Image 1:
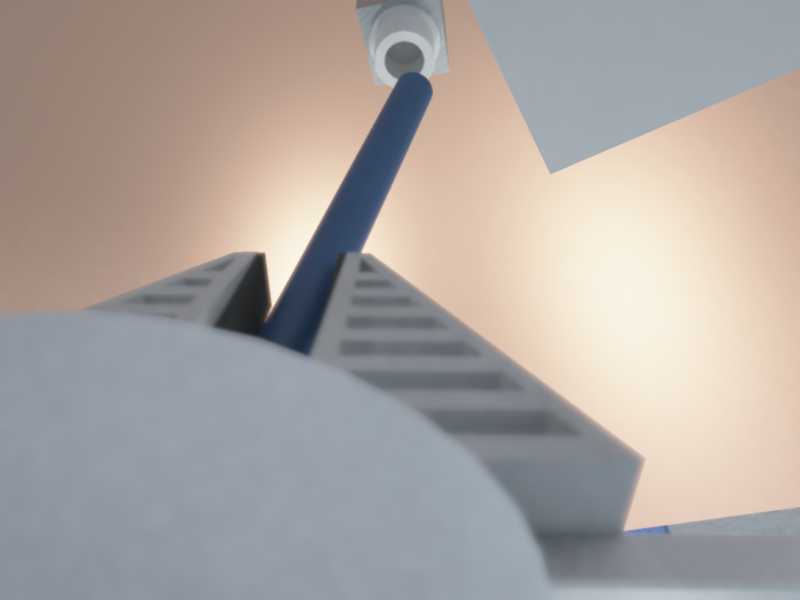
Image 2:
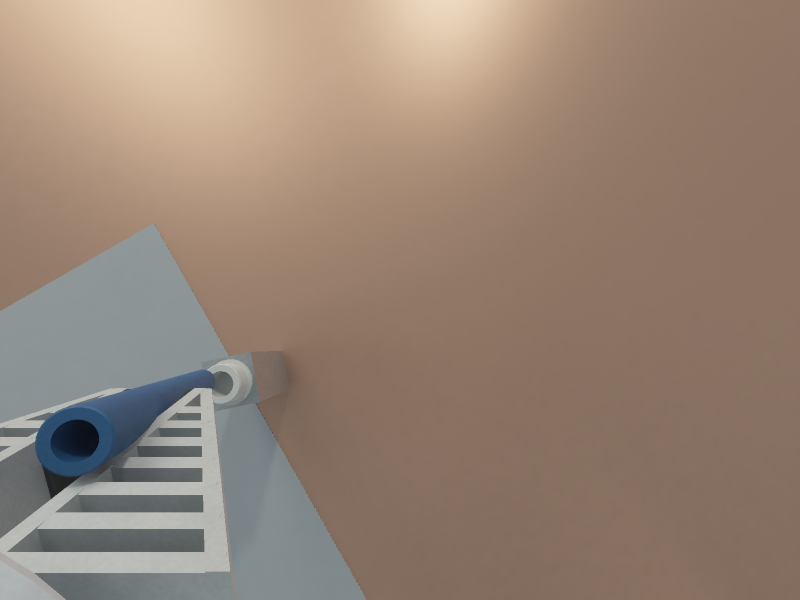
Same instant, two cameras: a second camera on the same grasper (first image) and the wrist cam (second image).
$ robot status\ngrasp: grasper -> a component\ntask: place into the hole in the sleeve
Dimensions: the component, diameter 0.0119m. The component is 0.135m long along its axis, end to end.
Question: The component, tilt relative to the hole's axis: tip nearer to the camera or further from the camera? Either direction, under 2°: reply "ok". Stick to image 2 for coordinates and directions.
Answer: Further

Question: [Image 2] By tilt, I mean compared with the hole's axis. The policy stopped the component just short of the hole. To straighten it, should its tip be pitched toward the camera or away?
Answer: Its tip should be pitched toward the camera.

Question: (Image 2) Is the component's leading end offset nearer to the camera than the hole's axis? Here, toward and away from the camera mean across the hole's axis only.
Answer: No

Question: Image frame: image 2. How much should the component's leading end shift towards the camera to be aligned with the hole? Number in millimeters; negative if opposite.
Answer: 3

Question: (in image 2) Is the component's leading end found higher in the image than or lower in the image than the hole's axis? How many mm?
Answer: 3 mm higher

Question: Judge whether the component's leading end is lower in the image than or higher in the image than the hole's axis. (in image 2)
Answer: Higher
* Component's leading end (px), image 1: [414, 90]
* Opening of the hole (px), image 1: [404, 61]
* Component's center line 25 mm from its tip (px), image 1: [391, 135]
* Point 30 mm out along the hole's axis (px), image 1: [403, 112]
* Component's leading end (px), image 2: [202, 382]
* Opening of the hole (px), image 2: [220, 384]
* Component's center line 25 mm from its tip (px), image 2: [192, 386]
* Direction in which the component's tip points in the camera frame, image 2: [-0.26, 0.10, 0.96]
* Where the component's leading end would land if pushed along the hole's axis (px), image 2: [214, 379]
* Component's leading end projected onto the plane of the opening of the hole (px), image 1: [414, 67]
